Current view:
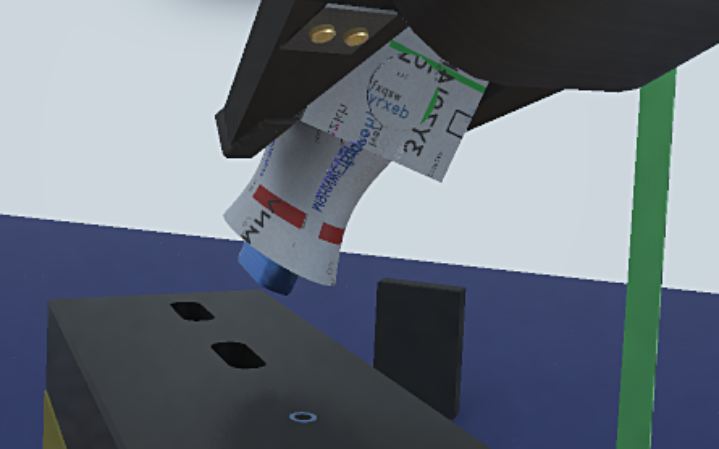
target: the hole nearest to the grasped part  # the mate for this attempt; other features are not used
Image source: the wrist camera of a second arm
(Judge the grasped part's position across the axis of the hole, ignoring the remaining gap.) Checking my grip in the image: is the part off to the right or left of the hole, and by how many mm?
Right, 5.8 mm

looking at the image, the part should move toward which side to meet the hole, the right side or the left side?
the left side

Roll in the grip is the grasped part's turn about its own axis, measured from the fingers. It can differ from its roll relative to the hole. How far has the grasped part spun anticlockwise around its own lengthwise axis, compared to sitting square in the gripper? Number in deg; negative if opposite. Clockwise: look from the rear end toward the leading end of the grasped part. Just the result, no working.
-13

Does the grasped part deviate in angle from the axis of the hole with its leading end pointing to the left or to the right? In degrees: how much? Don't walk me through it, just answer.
left, 22°

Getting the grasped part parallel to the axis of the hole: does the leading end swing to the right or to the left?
right

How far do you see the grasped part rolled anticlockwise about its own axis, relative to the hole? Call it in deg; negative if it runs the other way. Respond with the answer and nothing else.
2

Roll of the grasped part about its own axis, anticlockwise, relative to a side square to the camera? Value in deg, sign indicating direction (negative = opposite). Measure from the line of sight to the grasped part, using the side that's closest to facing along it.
25

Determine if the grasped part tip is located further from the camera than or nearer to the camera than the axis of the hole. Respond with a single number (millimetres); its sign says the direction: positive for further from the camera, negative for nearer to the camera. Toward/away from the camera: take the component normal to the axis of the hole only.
0.2

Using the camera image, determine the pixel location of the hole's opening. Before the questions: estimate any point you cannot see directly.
(237, 354)

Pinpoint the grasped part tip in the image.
(262, 277)

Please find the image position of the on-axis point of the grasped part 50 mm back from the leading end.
(341, 106)

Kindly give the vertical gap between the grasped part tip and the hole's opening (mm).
21.1 mm

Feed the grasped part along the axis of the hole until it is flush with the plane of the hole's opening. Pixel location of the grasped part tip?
(259, 355)

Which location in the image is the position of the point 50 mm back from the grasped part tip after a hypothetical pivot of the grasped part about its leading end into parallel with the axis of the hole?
(269, 88)

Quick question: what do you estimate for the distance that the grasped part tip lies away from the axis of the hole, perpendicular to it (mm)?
5.8 mm
